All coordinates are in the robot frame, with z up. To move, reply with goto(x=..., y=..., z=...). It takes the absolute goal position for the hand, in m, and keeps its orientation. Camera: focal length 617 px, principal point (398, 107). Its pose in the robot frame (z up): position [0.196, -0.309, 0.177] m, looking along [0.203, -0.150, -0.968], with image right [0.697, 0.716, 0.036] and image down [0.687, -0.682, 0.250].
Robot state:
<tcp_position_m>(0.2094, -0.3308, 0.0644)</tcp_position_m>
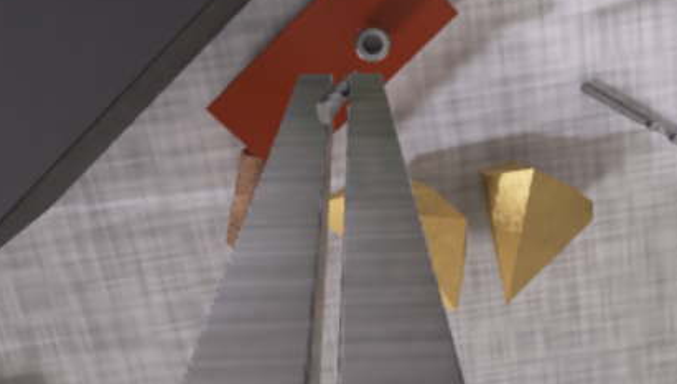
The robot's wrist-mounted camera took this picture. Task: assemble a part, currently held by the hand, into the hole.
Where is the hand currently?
(0.2094, -0.3308, 0.0644)

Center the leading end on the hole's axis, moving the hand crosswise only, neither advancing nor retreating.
goto(x=0.2085, y=-0.3238, z=0.0644)

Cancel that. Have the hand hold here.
goto(x=0.2094, y=-0.3308, z=0.0644)
